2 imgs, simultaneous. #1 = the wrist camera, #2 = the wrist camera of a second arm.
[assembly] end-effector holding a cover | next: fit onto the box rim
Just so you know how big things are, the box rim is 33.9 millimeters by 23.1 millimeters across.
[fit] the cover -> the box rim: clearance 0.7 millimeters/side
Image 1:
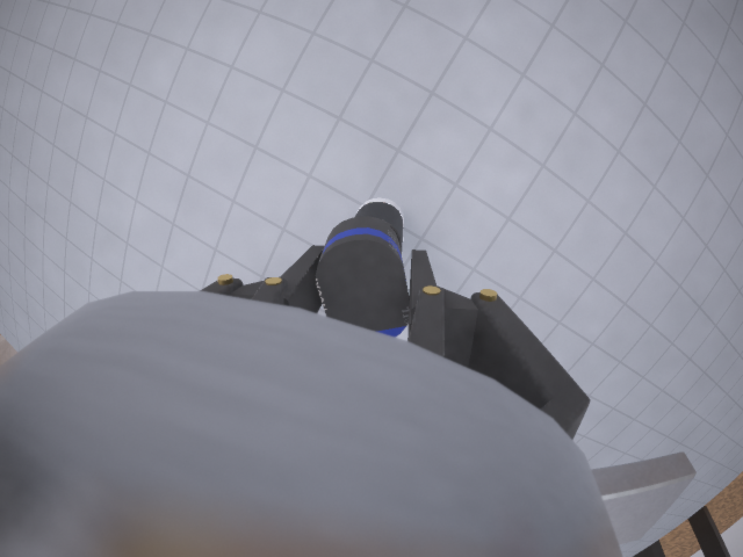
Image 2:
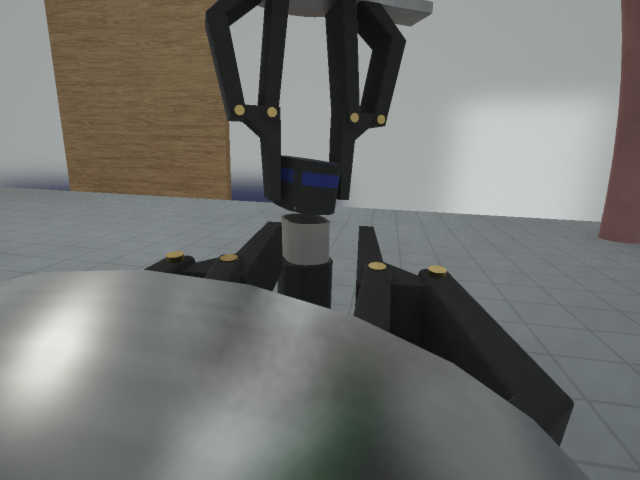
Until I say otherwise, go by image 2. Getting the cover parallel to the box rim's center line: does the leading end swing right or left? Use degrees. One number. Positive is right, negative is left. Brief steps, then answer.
Leading end at x=302, y=207
20 mm back along its center line: x=307, y=171
If it were straight, that would be at x=303, y=170
The difference has a component of 3.8 px right
At about 1.85 px/mm, that's 3.8 / 1.85 = 2.1 mm
Its back end leans asin(2.1 / 20) = 6° that way, so its leading end points left
Final answer: 6

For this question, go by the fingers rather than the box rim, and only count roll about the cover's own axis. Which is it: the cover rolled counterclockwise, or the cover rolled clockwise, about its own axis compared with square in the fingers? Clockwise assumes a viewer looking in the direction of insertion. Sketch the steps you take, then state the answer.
Across its leading end, its midline runs from x=279, y=206 to x=324, y=208
Square in the fingers, that would run from x=277, y=205 to x=326, y=209
So it's rolled about 13° counterclockwise
Final answer: Counterclockwise

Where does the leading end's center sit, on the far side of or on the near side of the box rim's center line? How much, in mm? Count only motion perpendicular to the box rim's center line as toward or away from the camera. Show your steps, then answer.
Image 2: leading end at x=302, y=207, box rim at x=305, y=218
Image 1: leading end at x=366, y=264, box rim at x=366, y=276
Let g be the gap along the axis, d the offset away from image 2's camera, and s the offset to the right in image 2
s ≈ -1.4 mm
In image 2 it looks 6.2 mm out along the axis: 0.98 g + 0.18 d = 6.2
In image 1 it looks -4.5 mm out along the axis: 0.42 g - 0.91 d + 0.01 s = -4.5
Solving: g = 5.0 mm, d = 7.2 mm
Final answer: 7.2 mm to the far side

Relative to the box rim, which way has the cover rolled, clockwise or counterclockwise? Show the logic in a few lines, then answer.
Across its leading end, its midline runs from x=279, y=206 to x=324, y=208
Matched to the box rim, that would run from x=277, y=205 to x=326, y=209
So it's rolled about 13° counterclockwise
Final answer: Counterclockwise

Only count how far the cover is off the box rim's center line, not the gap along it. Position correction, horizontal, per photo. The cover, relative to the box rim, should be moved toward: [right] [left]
Right
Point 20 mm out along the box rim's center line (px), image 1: x=359, y=298
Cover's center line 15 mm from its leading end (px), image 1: x=365, y=281
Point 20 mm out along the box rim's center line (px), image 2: x=305, y=181
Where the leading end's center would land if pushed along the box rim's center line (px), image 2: x=302, y=216
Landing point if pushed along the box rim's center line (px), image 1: x=367, y=259

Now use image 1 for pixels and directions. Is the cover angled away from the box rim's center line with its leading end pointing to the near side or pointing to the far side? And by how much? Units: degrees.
1 degree to the near side

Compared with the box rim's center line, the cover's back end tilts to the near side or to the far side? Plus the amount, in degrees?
1 degree to the far side

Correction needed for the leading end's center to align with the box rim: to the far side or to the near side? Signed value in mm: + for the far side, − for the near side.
7.2

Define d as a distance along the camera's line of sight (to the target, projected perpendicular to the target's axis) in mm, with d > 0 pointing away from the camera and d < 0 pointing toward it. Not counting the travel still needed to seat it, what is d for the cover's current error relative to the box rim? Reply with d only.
-7.2
